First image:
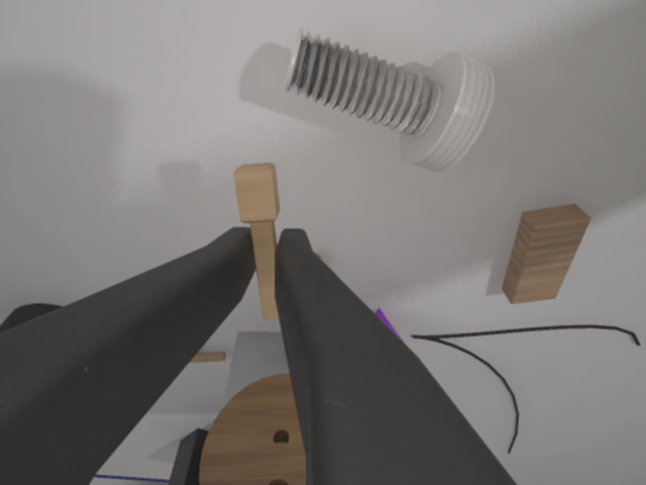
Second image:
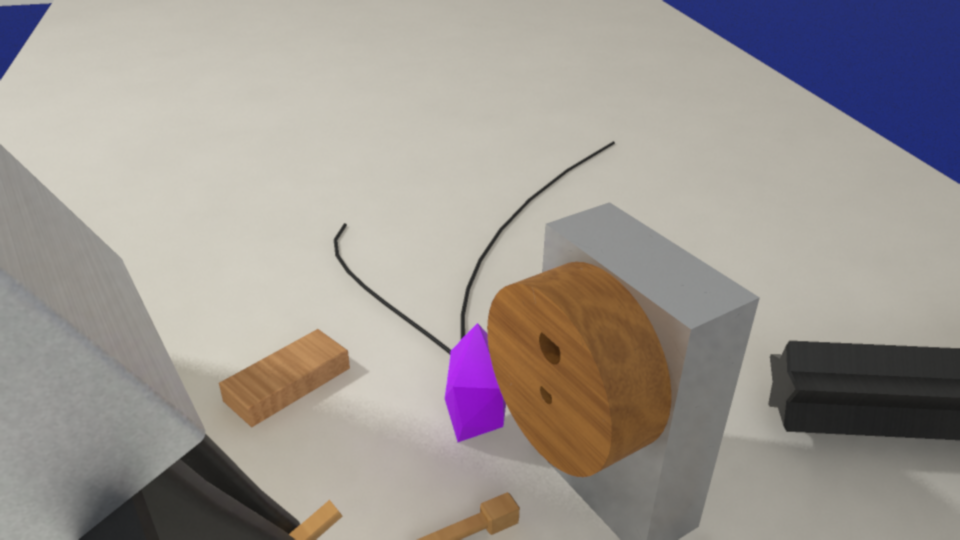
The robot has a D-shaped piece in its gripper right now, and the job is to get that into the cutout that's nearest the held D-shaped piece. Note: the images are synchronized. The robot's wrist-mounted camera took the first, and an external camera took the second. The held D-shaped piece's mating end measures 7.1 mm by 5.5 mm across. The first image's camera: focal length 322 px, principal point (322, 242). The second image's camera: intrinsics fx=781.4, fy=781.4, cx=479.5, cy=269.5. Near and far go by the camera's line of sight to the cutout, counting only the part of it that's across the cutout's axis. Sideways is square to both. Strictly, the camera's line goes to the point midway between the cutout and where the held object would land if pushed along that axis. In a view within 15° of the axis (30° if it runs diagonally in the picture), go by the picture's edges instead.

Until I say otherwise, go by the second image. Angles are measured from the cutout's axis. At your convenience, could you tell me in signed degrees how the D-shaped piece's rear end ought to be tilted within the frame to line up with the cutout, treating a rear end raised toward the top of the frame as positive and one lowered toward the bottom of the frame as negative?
+16°
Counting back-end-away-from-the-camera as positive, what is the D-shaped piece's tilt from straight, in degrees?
12 degrees
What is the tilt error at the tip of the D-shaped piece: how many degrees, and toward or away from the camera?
12° toward the camera
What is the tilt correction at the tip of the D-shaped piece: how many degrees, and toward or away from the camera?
12° away from the camera
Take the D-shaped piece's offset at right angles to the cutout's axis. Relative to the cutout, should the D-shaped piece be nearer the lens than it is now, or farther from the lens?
Nearer
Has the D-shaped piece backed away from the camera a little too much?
Yes
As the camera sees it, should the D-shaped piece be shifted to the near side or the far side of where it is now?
the near side
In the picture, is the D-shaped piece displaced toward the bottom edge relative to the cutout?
Yes
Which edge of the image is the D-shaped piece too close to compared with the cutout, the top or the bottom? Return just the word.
bottom
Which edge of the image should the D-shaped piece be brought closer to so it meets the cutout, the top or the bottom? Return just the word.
top
